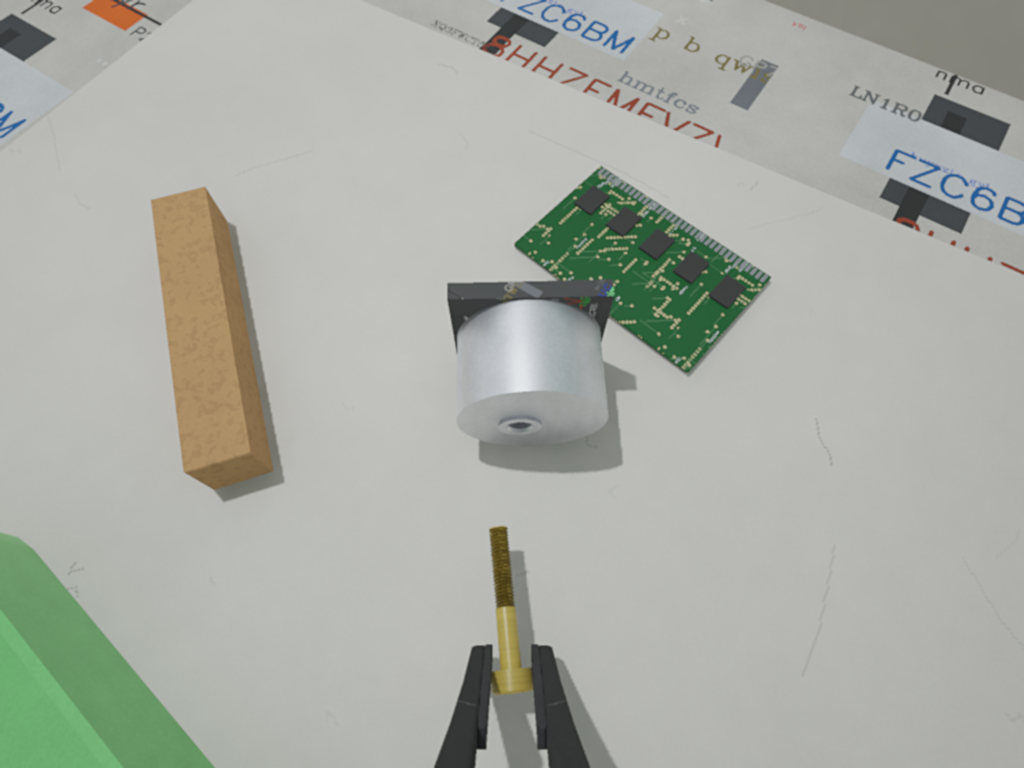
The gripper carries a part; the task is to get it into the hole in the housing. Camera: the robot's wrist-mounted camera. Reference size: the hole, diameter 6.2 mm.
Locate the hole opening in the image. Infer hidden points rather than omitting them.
(519, 427)
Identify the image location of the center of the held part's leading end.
(498, 528)
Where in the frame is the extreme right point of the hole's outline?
(531, 427)
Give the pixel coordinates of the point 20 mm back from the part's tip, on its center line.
(505, 612)
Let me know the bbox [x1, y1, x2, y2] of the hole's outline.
[508, 423, 531, 431]
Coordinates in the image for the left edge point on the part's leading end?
(488, 529)
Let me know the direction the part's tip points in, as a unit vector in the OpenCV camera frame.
[-0.10, -0.88, 0.46]
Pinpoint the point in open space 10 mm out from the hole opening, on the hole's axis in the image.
(521, 464)
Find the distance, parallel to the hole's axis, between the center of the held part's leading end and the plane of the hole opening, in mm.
25.3 mm
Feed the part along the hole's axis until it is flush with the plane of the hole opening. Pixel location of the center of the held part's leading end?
(496, 433)
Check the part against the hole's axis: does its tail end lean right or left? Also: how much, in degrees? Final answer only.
4.4° right
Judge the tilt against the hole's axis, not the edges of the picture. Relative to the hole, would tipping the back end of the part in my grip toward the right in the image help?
No
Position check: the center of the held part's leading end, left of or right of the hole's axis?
left
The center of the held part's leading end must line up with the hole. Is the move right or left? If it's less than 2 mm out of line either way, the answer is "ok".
right
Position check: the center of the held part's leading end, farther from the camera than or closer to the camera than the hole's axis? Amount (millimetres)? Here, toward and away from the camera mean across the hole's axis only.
4.0 mm farther
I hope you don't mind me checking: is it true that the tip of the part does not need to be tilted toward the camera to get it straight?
No
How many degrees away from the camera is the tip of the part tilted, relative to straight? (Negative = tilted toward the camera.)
2.9°
